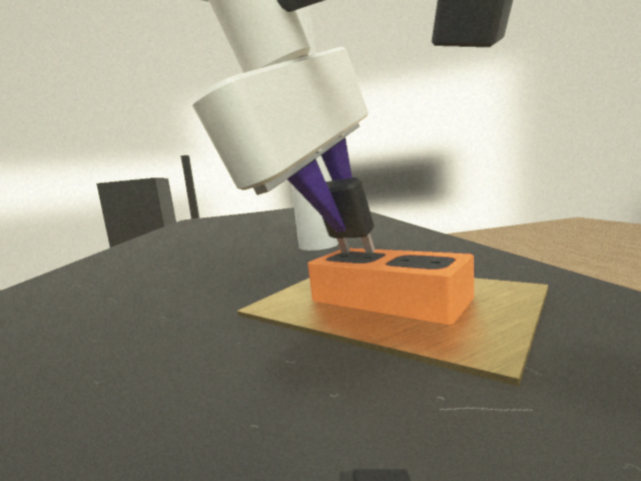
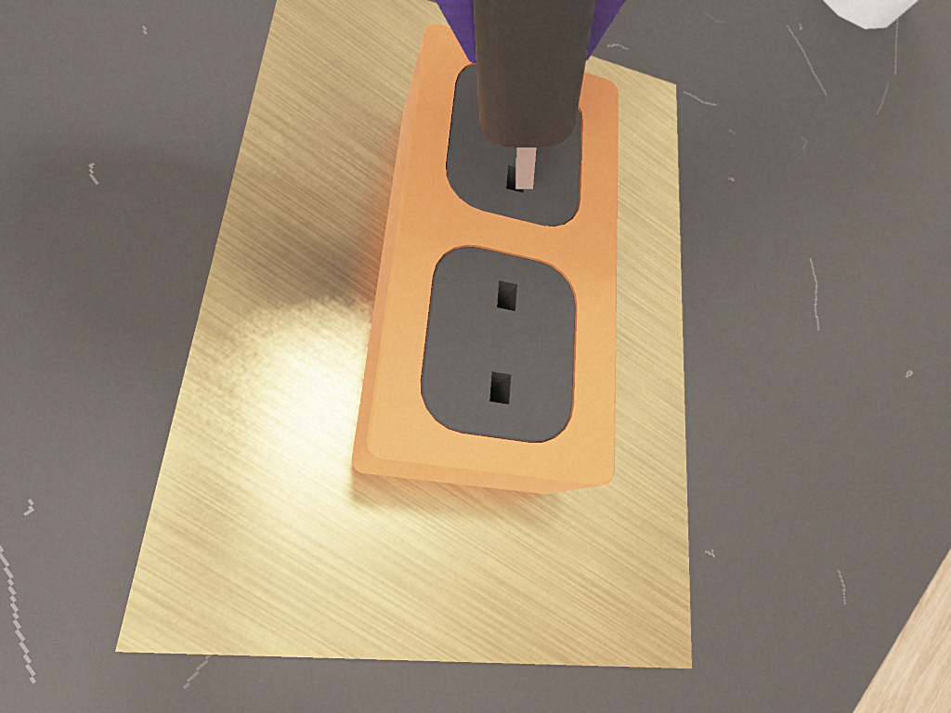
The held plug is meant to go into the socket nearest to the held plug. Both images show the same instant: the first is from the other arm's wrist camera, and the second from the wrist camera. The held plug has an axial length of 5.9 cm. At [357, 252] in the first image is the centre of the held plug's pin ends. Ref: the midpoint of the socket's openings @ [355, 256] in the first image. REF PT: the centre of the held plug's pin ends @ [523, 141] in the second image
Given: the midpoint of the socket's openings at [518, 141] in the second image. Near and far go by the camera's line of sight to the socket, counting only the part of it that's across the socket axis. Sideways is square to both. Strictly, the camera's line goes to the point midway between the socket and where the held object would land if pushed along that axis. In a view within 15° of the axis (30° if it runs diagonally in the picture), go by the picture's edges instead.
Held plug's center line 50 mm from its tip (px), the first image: [339, 194]
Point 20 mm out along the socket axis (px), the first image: [353, 232]
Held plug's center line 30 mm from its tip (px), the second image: [529, 36]
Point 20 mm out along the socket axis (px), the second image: [550, 86]
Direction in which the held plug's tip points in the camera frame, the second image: [0.03, 0.33, 0.94]
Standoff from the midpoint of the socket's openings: 4 mm
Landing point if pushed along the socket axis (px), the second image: [517, 151]
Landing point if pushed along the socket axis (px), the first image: [358, 257]
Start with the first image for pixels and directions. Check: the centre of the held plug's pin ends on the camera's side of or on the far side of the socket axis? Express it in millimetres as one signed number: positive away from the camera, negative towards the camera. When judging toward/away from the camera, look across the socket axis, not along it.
-2
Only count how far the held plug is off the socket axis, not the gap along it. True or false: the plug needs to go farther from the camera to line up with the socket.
True
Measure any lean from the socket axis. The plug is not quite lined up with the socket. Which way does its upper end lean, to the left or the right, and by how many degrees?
To the left, 11.5°
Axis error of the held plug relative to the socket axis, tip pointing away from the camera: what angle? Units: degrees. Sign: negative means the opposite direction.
+16.1
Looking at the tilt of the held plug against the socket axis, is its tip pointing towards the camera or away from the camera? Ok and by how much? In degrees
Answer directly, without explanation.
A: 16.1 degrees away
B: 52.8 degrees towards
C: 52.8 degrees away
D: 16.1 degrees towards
A
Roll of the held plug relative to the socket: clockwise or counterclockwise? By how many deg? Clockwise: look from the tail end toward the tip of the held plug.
Counterclockwise, 3.6 degrees
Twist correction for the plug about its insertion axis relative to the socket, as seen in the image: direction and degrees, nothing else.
clockwise 3.6°
